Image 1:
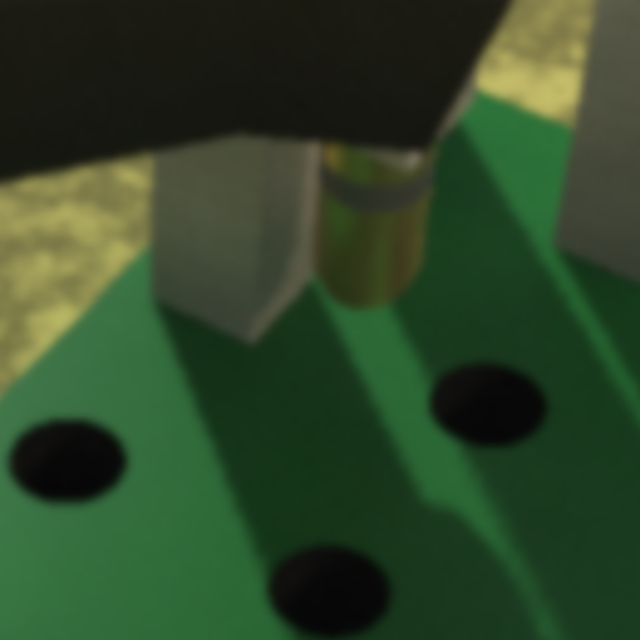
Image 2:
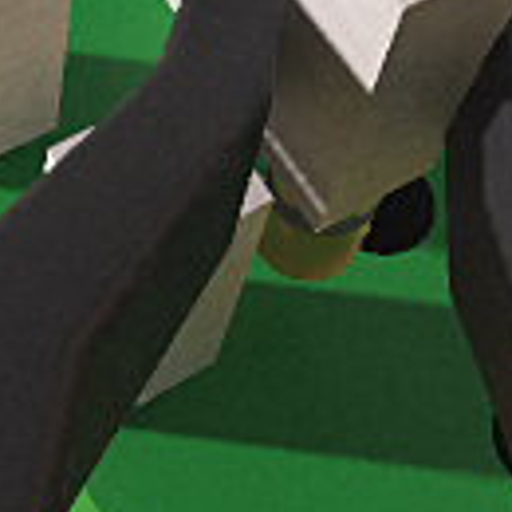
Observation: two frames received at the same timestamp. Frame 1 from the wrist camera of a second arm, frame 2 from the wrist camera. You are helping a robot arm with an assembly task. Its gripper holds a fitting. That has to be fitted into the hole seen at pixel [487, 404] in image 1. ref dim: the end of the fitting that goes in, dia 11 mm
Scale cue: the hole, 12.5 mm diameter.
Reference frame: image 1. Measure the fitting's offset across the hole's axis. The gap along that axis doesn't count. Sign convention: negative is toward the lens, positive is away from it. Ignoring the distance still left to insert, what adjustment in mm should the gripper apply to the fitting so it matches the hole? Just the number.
-3.4
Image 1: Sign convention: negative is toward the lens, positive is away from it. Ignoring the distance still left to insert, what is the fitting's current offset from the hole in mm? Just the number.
3.4
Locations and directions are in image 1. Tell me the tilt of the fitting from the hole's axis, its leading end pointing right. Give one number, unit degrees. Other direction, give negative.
0
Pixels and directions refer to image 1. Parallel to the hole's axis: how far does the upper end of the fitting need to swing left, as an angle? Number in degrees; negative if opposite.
0
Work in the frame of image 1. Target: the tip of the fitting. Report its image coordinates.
(362, 283)
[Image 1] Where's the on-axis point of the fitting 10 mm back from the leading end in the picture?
(371, 202)
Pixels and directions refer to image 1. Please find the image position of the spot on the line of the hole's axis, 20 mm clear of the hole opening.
(516, 248)
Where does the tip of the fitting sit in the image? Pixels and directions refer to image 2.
(301, 244)
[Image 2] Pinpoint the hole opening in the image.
(380, 203)
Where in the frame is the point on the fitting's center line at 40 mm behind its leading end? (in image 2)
(379, 32)
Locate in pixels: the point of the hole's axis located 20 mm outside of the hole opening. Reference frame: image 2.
(419, 114)
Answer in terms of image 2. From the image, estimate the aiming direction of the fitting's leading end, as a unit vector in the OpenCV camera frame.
[-0.24, 0.49, 0.84]
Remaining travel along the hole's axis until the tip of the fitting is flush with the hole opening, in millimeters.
10.9 mm
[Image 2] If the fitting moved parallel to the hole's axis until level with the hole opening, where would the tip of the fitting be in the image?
(284, 288)
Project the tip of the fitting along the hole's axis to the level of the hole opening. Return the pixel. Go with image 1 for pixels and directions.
(352, 366)
